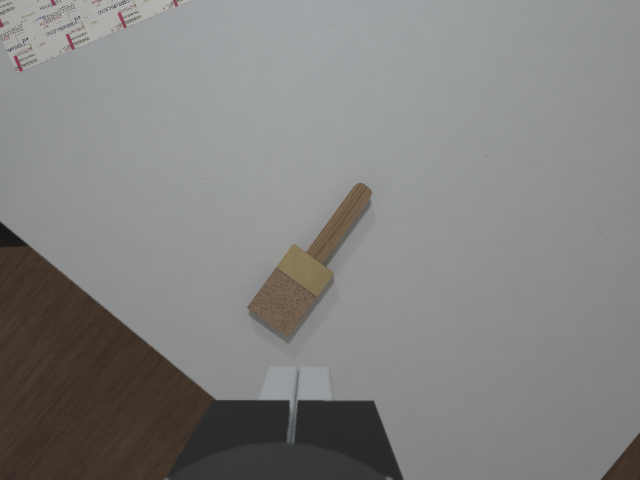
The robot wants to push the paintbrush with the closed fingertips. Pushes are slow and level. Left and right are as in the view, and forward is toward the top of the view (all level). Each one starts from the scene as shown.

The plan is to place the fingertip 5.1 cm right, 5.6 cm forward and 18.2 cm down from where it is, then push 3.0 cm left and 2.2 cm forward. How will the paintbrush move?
It slides, and turns counterclockwise by about 25° (seen from above).

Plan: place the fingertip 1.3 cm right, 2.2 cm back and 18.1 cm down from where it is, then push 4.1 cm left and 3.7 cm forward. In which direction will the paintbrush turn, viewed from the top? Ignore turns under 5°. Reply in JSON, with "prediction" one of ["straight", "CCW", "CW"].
{"prediction": "CW"}

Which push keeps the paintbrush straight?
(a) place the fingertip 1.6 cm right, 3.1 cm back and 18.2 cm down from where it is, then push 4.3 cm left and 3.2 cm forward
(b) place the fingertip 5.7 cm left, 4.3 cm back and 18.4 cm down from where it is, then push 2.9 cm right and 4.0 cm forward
(b)
